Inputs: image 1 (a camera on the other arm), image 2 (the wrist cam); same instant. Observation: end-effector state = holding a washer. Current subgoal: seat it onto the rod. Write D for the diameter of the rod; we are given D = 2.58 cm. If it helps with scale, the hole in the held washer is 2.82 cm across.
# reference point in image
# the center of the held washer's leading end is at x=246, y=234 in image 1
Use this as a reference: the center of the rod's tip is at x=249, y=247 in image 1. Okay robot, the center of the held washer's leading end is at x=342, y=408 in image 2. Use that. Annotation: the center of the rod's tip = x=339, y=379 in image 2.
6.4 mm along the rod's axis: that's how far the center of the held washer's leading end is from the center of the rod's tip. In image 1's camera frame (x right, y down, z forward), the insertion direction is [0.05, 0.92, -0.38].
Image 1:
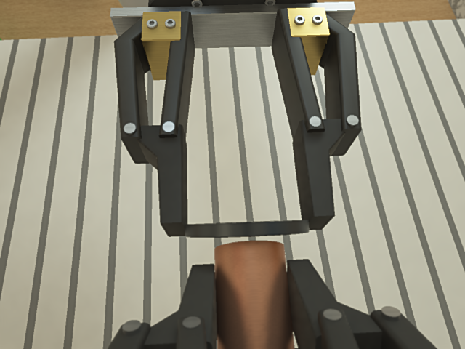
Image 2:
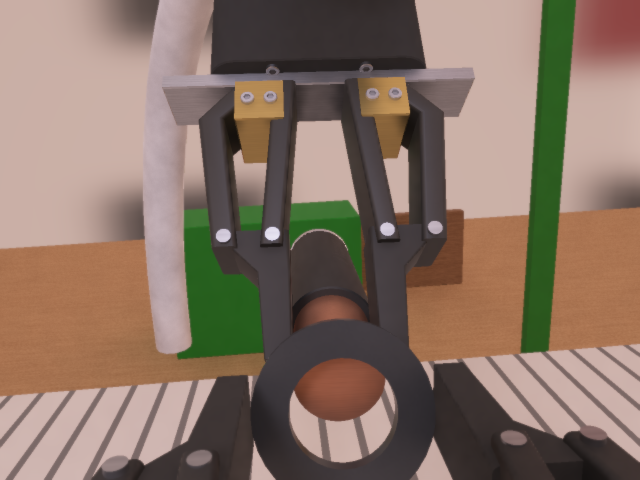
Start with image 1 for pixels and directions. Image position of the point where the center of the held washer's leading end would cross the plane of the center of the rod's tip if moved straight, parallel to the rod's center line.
x=248, y=250

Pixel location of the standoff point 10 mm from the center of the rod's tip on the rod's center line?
x=247, y=221

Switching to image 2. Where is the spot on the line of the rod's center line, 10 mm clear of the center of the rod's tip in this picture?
x=342, y=397

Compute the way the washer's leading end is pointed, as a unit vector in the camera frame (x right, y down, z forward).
[-0.02, 0.05, 1.00]

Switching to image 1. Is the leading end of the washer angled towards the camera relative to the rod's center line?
No

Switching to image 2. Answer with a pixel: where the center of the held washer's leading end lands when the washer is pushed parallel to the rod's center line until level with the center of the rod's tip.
x=340, y=396

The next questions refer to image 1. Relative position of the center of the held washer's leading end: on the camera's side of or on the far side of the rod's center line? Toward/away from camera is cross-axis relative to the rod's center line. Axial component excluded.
Far side

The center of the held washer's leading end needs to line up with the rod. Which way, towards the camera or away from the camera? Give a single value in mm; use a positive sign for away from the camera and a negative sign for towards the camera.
-5.1
